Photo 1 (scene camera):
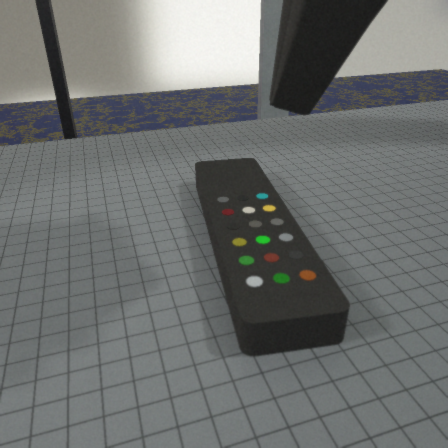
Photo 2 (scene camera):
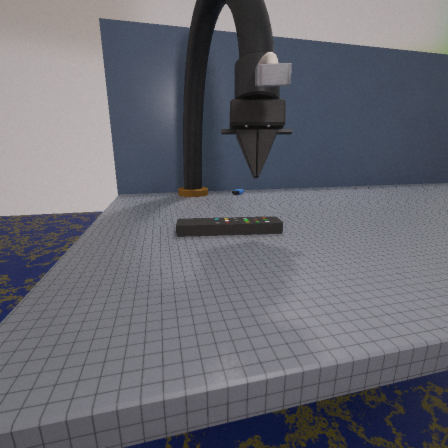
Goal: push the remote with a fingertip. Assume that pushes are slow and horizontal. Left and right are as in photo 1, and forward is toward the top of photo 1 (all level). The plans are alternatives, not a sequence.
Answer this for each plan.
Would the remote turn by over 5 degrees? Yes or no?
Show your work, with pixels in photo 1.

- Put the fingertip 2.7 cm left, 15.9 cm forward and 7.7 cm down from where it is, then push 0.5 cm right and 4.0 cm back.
Center of mass: (250, 227)
Path: (222, 154) to (229, 173)
Looking along the push, its line passes 0.1 cm right of the center of mass.
That leaves almost no lever to turn it.
Answer: No

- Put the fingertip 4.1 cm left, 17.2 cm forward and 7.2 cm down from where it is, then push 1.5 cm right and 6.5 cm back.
Center of mass: (250, 227)
Path: (205, 143) to (223, 173)
The line of the push goes through the center of mass.
That leaves almost no lever to turn it.
Answer: No
